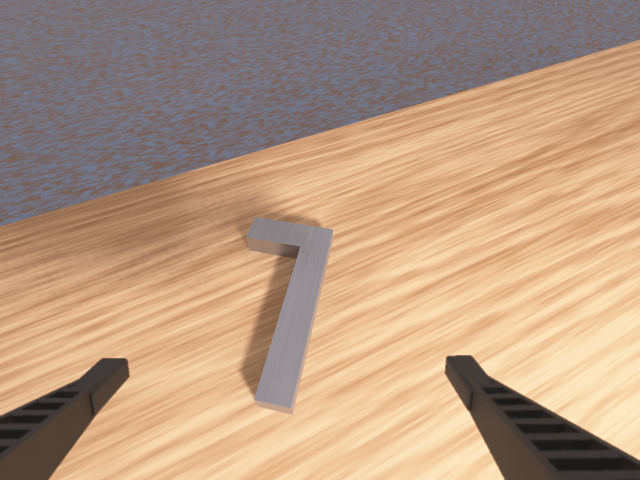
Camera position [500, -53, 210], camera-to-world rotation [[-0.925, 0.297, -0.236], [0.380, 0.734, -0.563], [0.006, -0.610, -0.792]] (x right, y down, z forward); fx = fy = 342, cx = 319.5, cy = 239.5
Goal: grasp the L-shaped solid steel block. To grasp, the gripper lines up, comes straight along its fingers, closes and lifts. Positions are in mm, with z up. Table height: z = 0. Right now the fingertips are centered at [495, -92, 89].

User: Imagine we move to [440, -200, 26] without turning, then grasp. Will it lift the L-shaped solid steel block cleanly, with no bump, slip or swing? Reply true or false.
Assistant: false

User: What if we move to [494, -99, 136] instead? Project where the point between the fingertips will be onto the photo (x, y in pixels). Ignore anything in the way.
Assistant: [269, 281]

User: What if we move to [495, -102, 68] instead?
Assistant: [283, 358]

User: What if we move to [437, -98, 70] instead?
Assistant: [410, 316]

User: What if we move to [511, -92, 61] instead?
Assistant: [255, 404]

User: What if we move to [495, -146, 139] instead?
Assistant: [222, 158]

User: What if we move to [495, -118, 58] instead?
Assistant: [274, 334]

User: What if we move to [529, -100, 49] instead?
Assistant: [213, 409]

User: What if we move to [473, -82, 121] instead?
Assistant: [370, 334]
